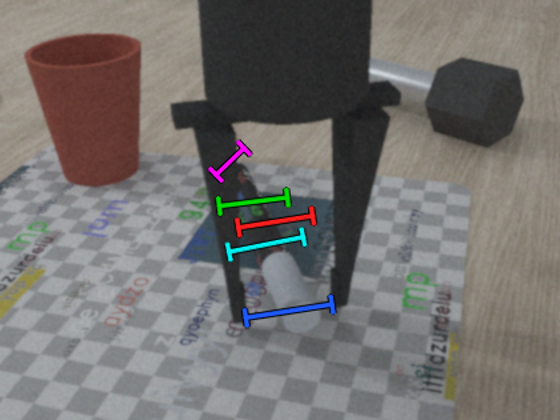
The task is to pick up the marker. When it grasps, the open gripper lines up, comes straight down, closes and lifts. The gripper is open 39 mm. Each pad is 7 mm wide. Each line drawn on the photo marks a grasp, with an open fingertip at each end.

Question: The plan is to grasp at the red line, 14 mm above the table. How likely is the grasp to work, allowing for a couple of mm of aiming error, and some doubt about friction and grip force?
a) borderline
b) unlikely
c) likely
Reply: b
